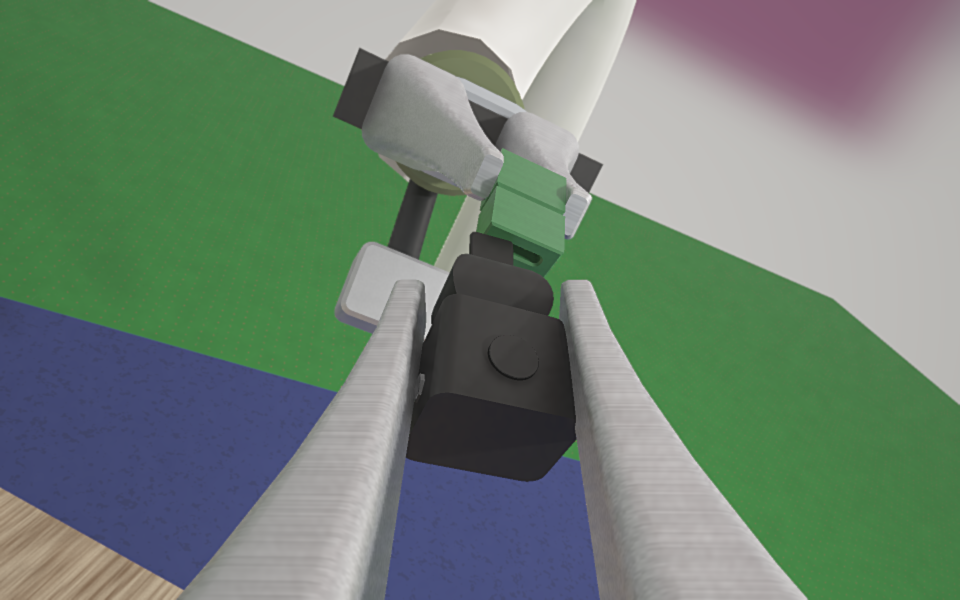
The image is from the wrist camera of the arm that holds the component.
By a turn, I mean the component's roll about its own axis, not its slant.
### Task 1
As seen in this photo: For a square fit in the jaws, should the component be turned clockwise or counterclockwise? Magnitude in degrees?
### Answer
counterclockwise, 20 degrees

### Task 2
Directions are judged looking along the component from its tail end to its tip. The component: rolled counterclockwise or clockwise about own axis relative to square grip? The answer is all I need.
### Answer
clockwise

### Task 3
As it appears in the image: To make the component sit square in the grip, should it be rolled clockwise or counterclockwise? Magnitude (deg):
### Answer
counterclockwise, 20 degrees

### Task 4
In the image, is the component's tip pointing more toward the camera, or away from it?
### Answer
away

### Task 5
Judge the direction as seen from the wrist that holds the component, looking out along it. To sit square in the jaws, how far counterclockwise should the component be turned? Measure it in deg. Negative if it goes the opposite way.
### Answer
+20
